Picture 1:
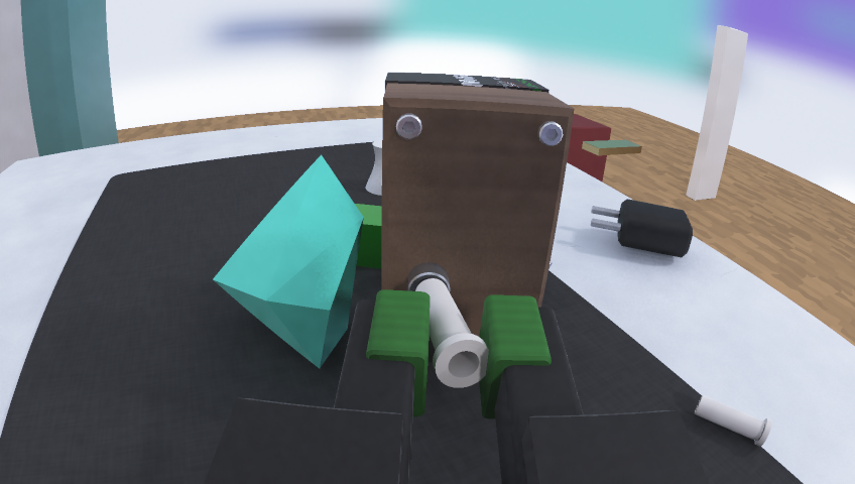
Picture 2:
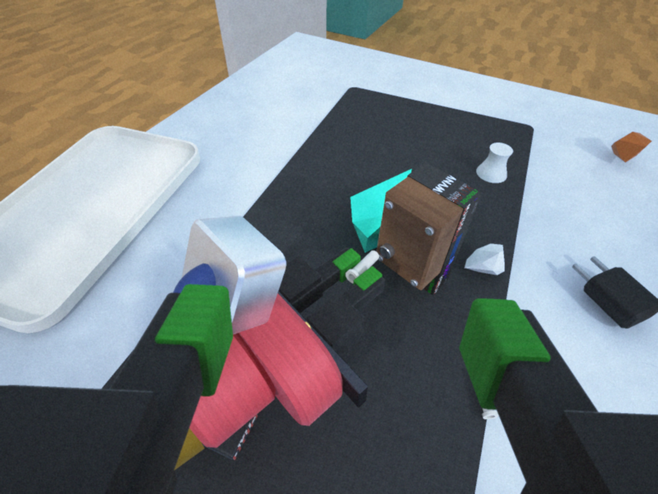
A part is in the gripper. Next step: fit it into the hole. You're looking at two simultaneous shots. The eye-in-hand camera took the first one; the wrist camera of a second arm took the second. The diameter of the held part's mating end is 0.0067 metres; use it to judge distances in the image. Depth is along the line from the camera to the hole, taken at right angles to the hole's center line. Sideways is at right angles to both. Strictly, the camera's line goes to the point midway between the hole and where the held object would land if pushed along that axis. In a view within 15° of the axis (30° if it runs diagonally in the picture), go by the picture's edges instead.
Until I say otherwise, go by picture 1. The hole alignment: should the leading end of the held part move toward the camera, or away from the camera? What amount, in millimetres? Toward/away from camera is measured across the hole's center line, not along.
Away, 6.5 mm
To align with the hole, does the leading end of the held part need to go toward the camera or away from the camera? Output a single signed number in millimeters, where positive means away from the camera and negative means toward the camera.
6.5
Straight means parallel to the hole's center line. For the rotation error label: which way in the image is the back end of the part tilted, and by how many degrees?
Right, 9°
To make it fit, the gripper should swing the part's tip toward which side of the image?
Right
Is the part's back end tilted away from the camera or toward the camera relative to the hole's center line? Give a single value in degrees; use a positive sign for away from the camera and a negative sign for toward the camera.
-7
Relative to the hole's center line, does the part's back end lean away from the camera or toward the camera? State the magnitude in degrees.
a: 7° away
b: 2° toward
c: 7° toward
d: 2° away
c
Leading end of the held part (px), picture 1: (431, 293)
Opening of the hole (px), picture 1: (429, 291)
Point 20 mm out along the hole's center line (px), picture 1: (433, 347)
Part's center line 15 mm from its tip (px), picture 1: (447, 330)
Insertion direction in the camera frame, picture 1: [-0.05, -0.45, 0.89]
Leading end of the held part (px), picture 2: (374, 255)
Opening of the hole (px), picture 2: (384, 253)
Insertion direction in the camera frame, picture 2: [0.71, -0.52, 0.47]
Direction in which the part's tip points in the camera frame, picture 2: [0.60, -0.50, 0.62]
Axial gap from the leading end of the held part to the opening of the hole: 10.7 mm
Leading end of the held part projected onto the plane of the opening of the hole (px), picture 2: (385, 246)
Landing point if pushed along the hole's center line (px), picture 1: (428, 267)
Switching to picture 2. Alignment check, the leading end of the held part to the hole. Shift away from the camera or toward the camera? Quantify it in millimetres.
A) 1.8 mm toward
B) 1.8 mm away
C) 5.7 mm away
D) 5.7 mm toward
C
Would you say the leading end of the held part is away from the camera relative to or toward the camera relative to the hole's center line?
Toward
